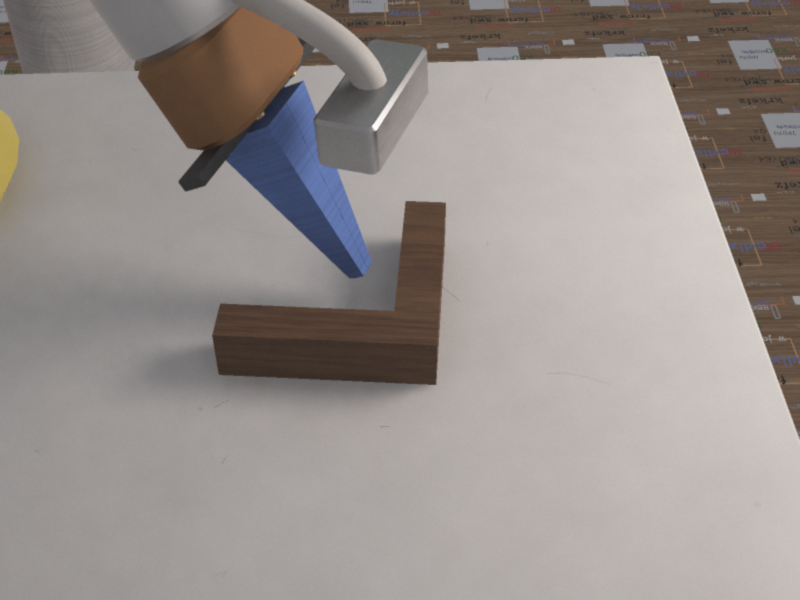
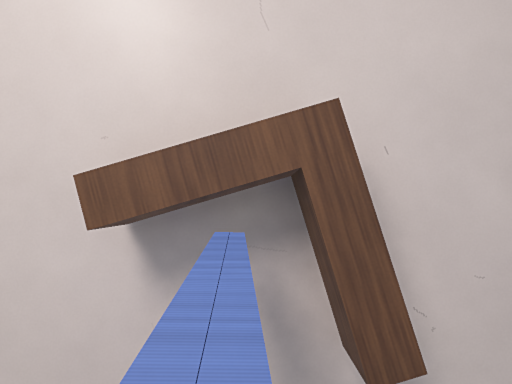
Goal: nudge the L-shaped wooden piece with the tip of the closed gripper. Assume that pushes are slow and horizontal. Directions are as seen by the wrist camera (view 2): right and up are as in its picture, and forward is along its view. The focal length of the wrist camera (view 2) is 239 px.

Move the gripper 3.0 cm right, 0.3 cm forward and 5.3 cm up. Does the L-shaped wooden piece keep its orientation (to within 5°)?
No

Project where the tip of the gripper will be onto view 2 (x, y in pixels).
(307, 103)

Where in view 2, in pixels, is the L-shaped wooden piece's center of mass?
(276, 208)

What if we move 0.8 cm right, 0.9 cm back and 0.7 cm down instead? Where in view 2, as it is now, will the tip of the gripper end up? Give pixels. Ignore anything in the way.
(249, 265)

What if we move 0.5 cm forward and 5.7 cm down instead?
(231, 375)

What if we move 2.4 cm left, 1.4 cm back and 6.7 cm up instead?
(153, 44)

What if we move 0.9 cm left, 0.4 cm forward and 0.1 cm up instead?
(209, 233)
